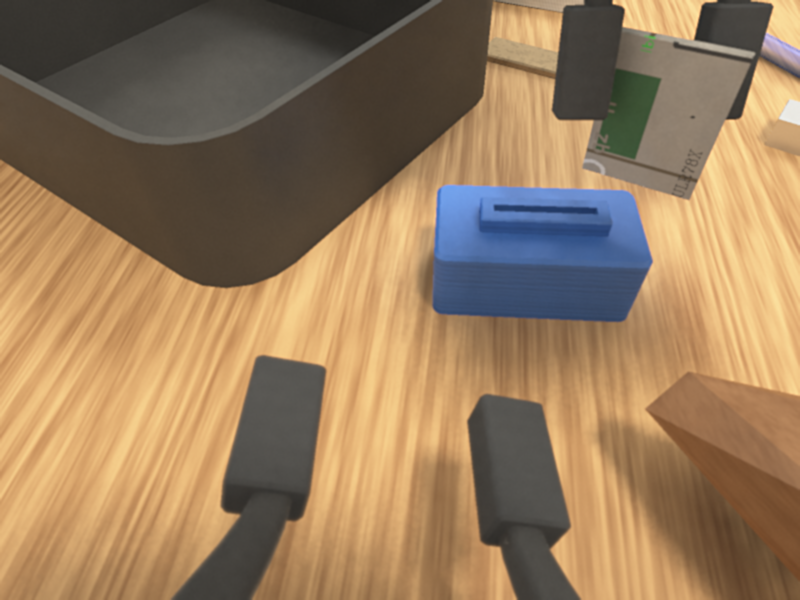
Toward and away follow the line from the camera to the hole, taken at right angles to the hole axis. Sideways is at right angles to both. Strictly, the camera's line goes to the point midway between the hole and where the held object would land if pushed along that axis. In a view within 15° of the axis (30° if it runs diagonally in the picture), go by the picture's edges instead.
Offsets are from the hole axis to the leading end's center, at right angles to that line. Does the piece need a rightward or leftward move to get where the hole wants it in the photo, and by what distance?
Leftward, 17 mm

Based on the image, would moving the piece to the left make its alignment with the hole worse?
No

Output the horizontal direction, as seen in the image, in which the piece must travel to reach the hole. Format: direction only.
left

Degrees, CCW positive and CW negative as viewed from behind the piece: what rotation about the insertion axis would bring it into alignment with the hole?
28°

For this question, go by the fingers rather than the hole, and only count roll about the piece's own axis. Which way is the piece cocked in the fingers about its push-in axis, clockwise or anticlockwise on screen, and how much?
clockwise, 28°

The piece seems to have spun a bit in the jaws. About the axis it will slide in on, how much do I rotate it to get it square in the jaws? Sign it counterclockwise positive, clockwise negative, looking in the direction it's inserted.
28°

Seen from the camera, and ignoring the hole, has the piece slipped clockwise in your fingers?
Yes

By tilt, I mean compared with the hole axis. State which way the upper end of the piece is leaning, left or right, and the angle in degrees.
Left, 2 degrees

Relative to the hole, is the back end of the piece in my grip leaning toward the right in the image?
No
